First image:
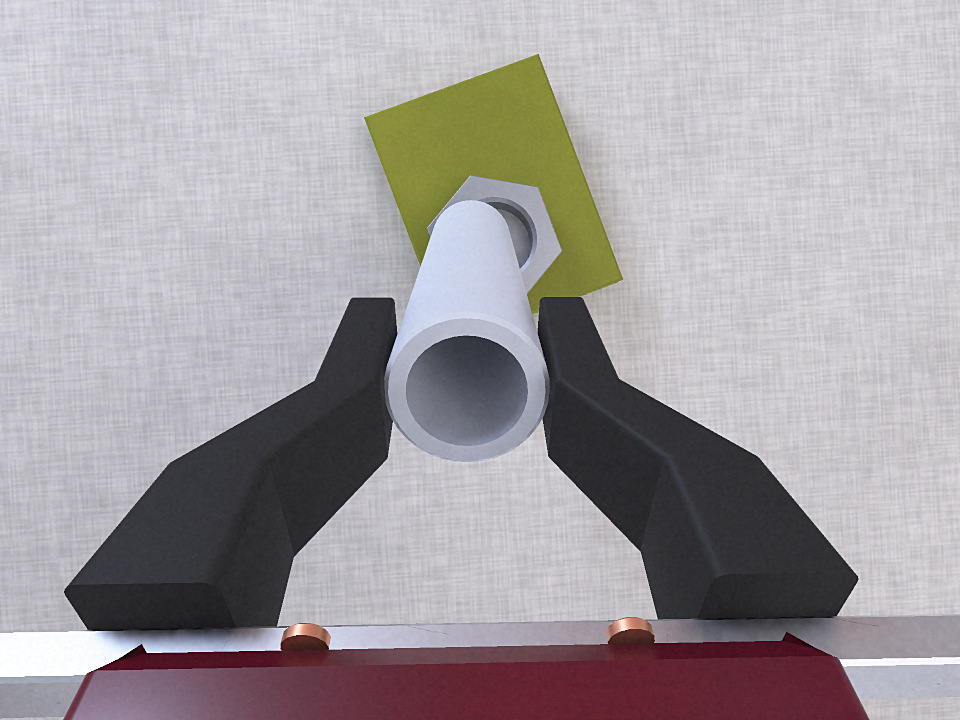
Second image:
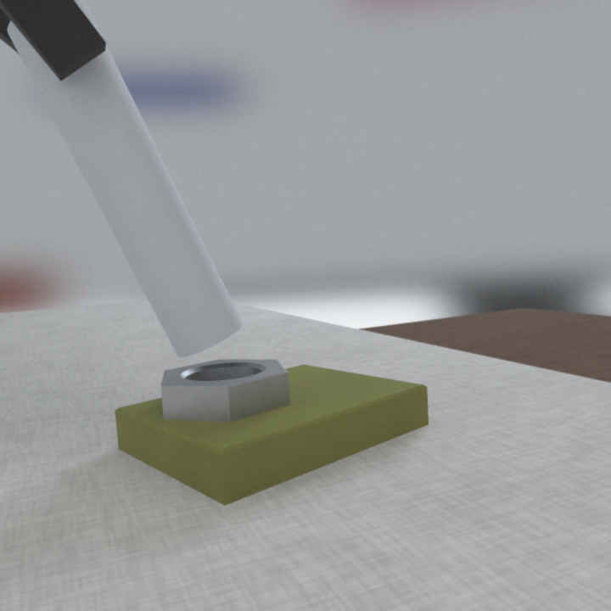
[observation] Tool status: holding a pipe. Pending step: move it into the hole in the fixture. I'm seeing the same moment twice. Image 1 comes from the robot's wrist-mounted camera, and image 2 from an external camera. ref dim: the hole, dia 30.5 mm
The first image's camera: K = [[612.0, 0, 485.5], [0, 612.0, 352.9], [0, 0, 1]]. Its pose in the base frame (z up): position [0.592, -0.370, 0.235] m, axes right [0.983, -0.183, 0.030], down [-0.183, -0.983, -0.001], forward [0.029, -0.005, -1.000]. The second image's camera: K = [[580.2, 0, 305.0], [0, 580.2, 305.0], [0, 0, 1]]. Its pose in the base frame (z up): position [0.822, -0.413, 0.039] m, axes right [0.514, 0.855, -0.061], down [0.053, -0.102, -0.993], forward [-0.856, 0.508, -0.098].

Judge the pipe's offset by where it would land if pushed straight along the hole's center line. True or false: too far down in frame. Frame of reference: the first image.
True
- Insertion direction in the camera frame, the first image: [-0.03, 0.00, 1.00]
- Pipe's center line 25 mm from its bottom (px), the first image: (470, 255)
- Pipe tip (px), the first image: (471, 240)
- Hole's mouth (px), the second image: (223, 371)
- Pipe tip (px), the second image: (210, 339)
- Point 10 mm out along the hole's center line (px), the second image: (221, 346)
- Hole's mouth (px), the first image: (494, 239)
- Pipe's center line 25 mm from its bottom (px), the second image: (182, 284)
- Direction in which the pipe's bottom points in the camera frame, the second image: [0.41, 0.89, 0.21]
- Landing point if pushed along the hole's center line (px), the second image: (212, 367)
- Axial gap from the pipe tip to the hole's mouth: 11.8 mm
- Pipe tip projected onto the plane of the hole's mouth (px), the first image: (471, 245)
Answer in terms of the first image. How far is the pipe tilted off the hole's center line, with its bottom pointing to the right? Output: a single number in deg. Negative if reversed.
1
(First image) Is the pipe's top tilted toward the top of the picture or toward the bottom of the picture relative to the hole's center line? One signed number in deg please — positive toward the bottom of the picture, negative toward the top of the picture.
22
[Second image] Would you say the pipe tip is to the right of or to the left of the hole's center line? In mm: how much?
Left, 4.2 mm
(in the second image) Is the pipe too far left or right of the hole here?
left
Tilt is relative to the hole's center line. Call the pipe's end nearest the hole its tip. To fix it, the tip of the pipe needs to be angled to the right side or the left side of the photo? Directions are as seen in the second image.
It needs to be angled to the left side.
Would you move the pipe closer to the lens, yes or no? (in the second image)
Yes
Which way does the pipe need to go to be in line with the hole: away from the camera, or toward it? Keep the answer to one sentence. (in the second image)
It needs to go toward the camera.
